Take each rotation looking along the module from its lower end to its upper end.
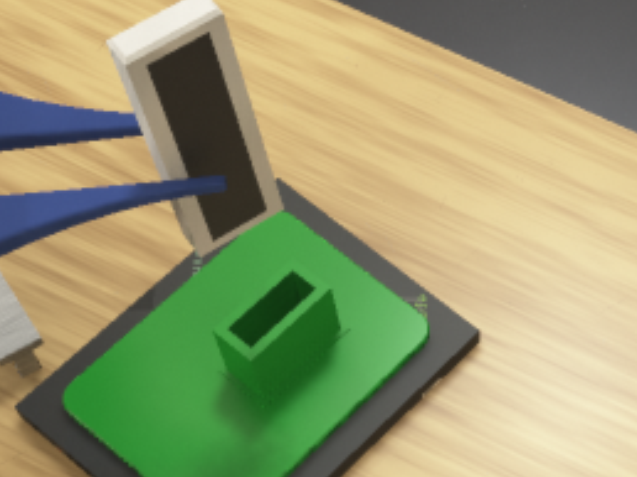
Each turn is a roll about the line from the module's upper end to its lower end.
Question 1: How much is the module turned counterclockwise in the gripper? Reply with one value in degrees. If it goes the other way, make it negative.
-30.2
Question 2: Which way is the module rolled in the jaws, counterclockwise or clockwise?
clockwise
